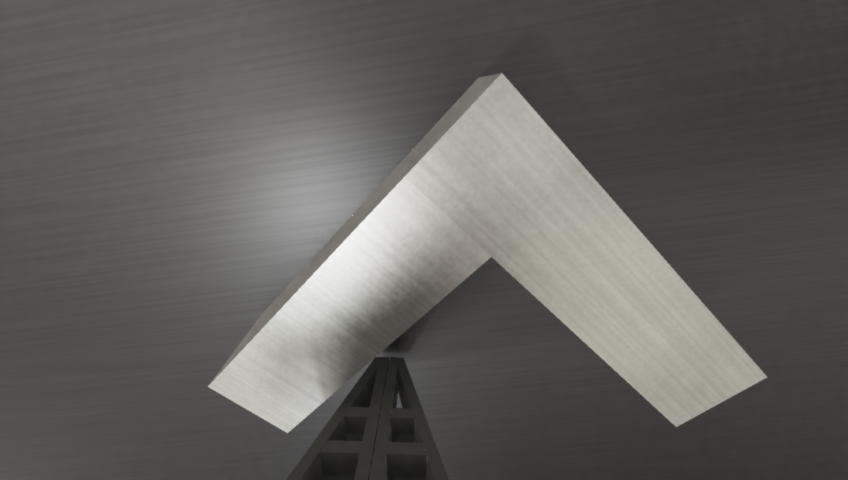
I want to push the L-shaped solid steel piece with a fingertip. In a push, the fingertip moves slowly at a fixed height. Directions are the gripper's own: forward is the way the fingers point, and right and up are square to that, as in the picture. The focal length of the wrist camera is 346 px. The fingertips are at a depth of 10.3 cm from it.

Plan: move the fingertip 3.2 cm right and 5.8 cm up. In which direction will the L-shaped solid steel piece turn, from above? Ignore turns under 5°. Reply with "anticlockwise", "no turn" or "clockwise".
no turn
